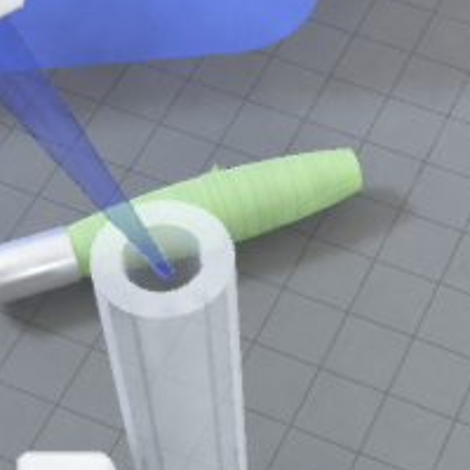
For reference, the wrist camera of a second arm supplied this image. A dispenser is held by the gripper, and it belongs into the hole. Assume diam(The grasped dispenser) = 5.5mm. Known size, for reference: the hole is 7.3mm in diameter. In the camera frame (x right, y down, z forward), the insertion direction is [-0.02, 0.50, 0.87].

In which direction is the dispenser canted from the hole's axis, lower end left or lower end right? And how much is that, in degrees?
Right, 18.9 degrees

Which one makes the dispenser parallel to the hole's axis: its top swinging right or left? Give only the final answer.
Right

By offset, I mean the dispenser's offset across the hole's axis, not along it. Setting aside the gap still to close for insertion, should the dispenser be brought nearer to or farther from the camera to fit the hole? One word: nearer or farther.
farther
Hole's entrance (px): [162, 257]
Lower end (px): [167, 273]
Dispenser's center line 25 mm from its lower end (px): [23, 87]
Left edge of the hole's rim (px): [120, 262]
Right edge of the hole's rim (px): [204, 252]
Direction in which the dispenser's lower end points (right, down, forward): [0.30, 0.43, 0.85]
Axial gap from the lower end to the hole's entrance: 2.5 mm
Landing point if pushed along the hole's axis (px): [169, 290]
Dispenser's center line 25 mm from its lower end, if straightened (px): [139, 62]
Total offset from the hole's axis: 3.5 mm
